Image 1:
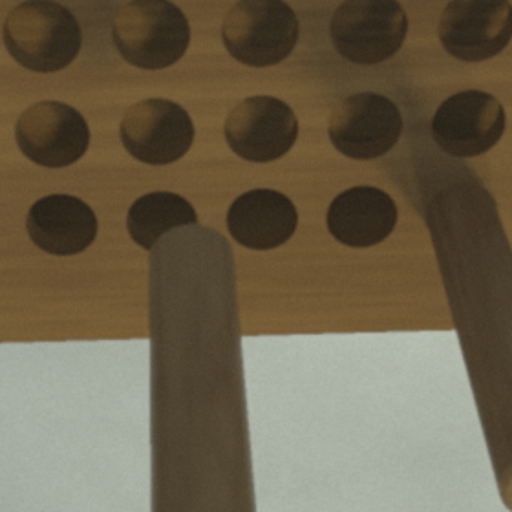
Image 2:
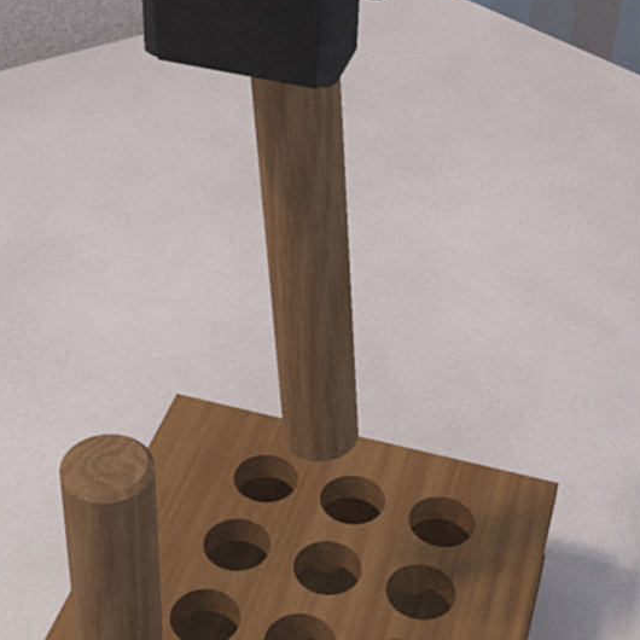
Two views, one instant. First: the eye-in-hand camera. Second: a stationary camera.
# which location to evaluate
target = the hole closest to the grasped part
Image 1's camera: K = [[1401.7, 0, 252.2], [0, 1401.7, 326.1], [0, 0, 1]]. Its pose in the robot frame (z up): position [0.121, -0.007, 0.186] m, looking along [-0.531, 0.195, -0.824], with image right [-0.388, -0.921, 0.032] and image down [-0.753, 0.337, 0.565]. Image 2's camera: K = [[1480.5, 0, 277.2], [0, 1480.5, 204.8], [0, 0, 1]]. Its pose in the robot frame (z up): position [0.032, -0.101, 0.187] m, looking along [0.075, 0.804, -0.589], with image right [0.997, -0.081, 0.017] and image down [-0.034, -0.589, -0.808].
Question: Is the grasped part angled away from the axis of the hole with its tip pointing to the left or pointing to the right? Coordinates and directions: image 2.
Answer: right

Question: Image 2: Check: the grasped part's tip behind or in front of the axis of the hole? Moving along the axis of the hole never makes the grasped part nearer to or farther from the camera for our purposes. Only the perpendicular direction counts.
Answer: in front

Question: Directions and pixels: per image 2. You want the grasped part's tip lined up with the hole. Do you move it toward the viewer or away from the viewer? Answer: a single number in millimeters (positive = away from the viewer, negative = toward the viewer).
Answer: 4.0

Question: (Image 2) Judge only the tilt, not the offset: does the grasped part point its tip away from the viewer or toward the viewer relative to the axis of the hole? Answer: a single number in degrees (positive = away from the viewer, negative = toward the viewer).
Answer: 1
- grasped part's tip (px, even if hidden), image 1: (191, 255)
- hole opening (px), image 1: (156, 132)
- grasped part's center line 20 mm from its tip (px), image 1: (197, 379)
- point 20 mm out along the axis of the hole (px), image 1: (152, 213)
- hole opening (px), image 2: (327, 567)
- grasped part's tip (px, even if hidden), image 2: (321, 437)
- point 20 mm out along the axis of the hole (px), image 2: (333, 461)
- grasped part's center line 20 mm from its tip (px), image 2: (312, 311)
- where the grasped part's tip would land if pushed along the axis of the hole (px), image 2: (314, 590)
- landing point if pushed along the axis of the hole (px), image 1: (192, 135)

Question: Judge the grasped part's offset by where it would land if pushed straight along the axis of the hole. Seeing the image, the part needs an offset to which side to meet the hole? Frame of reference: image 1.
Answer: The left
